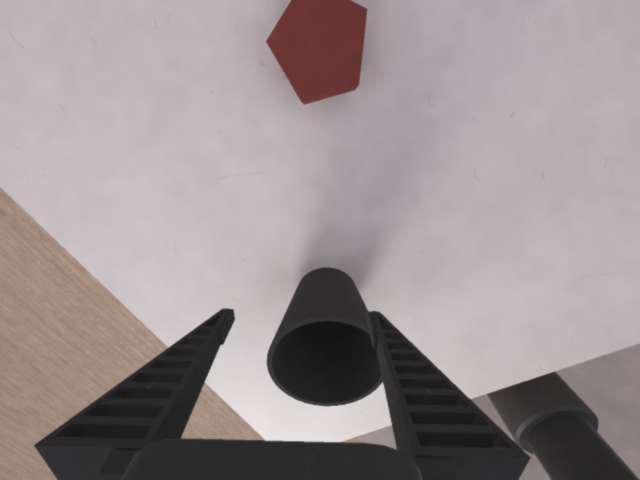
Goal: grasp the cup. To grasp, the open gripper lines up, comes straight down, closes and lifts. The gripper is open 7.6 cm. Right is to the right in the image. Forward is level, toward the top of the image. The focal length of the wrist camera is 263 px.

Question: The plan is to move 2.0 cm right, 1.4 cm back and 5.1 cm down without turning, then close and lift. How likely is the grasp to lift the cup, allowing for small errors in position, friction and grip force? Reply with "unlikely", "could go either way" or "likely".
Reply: unlikely

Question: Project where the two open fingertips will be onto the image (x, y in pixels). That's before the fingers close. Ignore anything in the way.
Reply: (283, 286) and (382, 288)

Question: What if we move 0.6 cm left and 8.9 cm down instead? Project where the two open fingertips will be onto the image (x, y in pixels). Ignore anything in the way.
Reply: (259, 248) and (345, 249)

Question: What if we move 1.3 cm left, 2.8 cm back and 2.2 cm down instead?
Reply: (231, 325) and (341, 327)

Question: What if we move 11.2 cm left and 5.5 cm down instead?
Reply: (112, 265) and (210, 267)

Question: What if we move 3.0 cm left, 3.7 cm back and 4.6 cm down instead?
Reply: (220, 313) and (316, 314)

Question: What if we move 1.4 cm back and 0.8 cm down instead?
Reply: (241, 322) and (363, 325)

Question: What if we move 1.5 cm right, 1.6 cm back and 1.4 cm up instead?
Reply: (258, 353) and (397, 356)

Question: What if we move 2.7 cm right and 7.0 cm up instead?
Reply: (250, 453) and (482, 458)

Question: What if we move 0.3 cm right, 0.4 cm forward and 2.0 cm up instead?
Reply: (227, 332) and (380, 335)
